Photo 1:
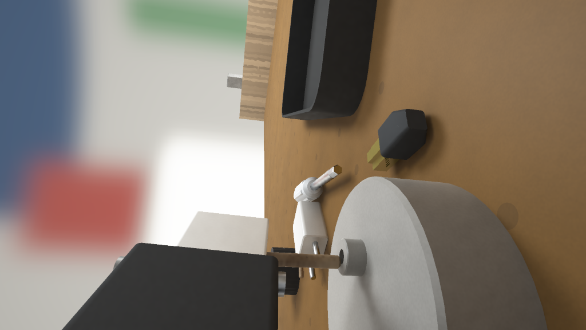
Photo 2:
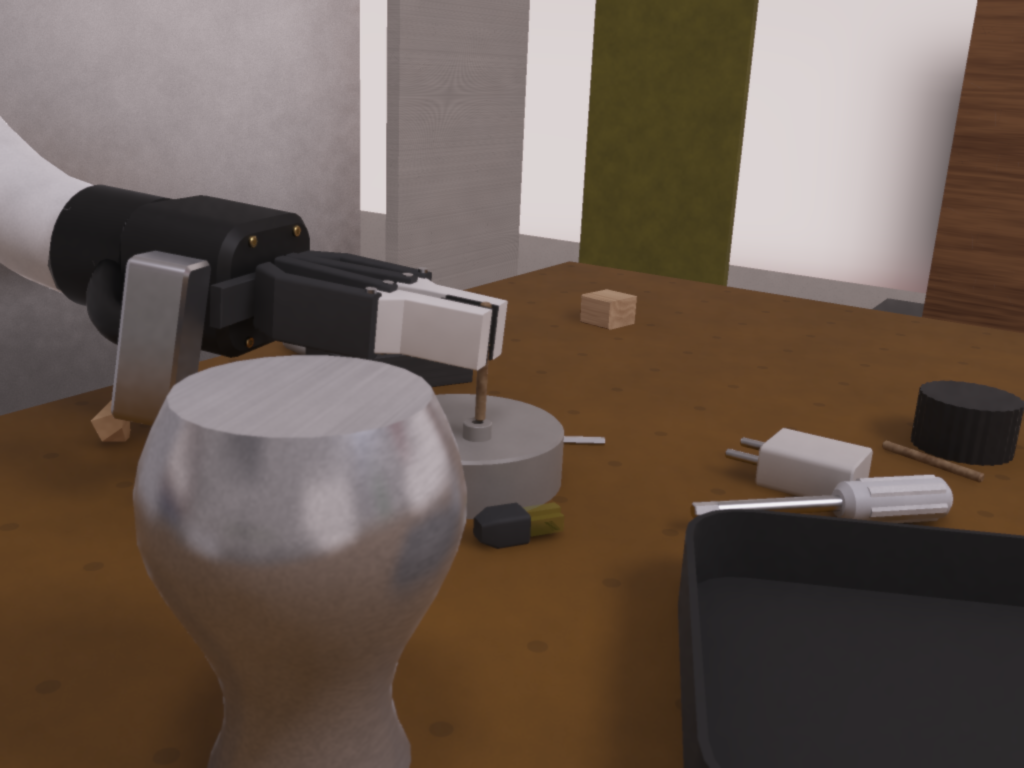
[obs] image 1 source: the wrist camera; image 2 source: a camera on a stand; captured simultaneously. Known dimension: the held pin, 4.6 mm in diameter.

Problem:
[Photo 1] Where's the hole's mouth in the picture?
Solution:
[341, 256]

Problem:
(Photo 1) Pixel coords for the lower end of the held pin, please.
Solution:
[339, 262]

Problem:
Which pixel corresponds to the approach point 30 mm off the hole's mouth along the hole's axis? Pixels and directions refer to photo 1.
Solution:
[254, 251]

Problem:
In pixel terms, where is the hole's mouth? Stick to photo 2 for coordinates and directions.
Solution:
[477, 422]

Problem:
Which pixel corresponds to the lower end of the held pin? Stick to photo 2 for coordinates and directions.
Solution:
[479, 420]

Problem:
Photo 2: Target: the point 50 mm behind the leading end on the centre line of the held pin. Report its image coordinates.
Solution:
[485, 305]

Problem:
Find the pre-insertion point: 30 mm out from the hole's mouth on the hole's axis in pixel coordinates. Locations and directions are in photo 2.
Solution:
[479, 354]

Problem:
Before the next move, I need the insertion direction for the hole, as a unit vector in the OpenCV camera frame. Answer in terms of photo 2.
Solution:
[-0.04, 0.95, 0.30]

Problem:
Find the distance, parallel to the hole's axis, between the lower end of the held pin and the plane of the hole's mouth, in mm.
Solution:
0.2 mm

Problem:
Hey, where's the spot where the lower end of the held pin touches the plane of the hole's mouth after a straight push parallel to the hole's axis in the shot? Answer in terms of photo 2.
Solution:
[479, 420]

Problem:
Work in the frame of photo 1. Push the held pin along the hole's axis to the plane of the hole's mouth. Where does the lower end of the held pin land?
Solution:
[340, 262]

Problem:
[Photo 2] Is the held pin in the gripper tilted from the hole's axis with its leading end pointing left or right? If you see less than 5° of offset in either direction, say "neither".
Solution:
neither

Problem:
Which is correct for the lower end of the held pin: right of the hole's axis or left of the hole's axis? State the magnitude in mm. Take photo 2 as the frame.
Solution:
right, 1.0 mm

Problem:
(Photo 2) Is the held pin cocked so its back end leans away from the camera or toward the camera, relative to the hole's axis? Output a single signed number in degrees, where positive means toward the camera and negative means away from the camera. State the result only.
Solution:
-1

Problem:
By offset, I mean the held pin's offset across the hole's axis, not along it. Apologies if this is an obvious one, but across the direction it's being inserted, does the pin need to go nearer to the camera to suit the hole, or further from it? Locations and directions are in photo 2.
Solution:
nearer

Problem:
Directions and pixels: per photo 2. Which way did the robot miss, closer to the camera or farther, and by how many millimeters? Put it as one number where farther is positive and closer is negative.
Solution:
+2.1 mm
